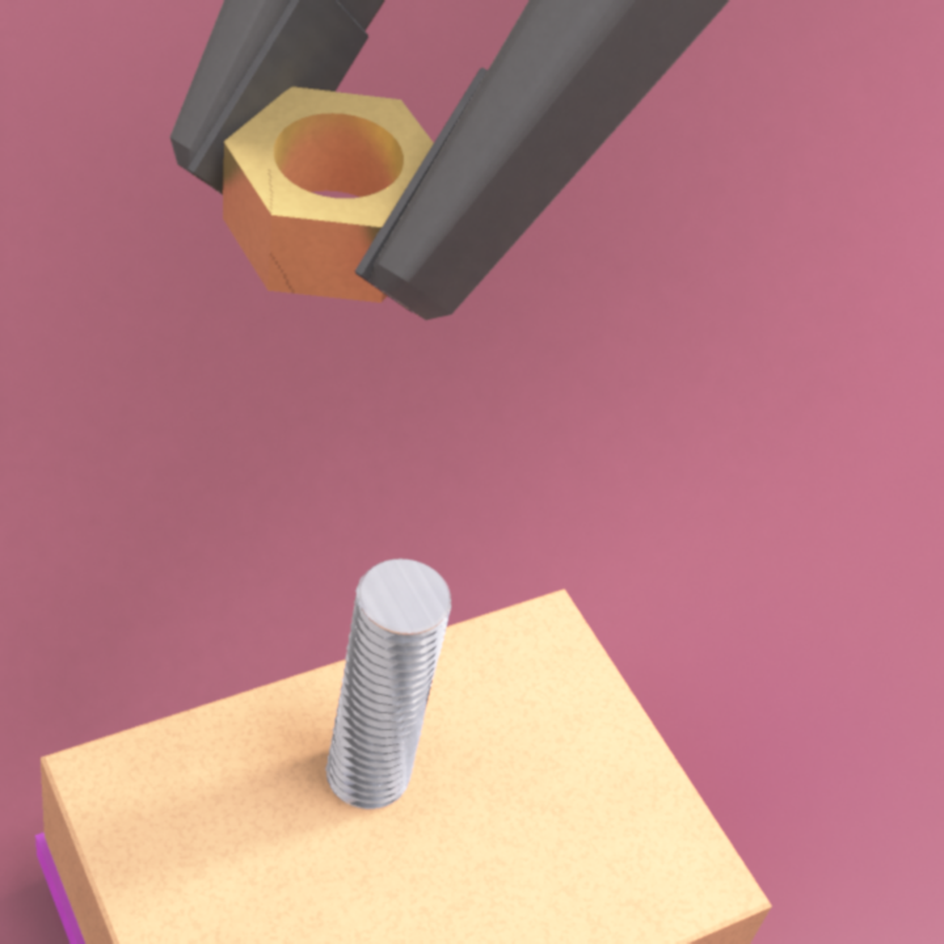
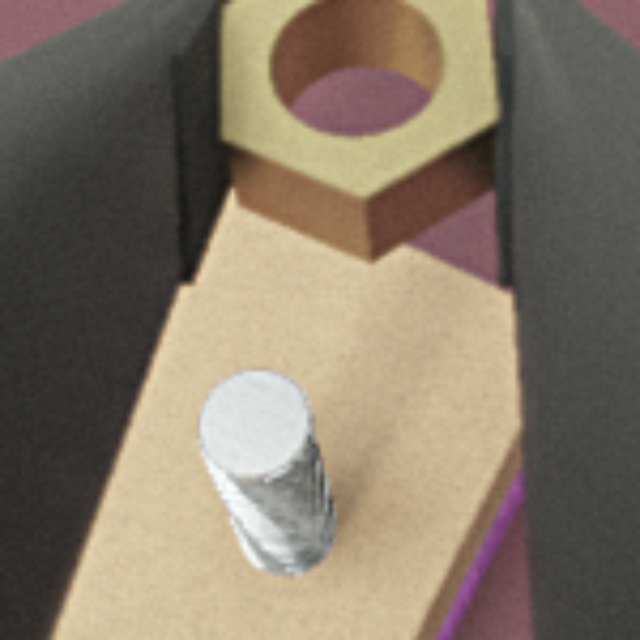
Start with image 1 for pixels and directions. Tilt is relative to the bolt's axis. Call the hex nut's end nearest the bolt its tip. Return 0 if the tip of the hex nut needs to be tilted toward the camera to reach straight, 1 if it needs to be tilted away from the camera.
0
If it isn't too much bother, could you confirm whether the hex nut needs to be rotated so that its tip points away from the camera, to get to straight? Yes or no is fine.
No
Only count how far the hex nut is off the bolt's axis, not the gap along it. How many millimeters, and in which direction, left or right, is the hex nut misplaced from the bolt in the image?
14 mm, left
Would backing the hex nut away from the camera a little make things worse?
Yes
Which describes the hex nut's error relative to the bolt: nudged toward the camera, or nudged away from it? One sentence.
It's nudged away from the camera.
